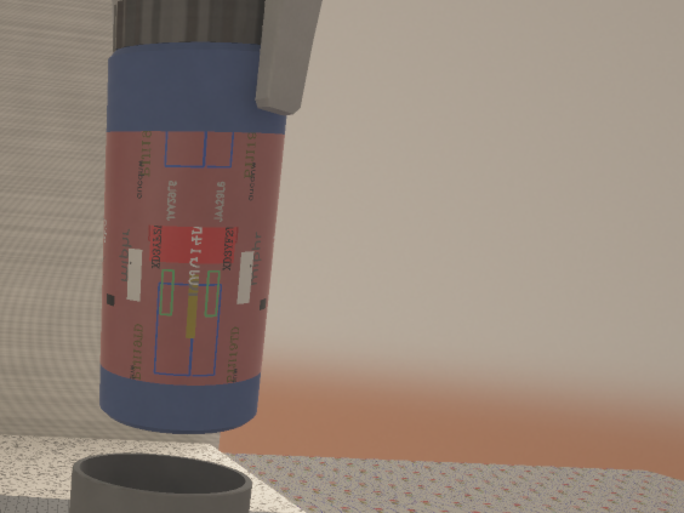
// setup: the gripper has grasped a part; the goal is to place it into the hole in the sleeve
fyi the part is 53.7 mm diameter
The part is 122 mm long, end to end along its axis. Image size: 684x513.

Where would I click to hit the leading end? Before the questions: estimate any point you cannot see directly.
(177, 410)
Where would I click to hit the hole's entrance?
(161, 472)
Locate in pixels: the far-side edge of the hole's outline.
(163, 455)
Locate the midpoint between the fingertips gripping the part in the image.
(198, 122)
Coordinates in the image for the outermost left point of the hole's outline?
(80, 464)
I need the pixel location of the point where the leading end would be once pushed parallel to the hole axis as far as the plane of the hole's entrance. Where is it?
(171, 470)
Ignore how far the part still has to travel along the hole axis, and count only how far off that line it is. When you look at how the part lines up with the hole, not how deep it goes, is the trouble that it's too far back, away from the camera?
Yes
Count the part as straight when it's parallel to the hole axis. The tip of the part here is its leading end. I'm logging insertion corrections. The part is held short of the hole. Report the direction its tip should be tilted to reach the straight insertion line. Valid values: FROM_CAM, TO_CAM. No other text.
TO_CAM
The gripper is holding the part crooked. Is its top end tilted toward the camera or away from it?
toward
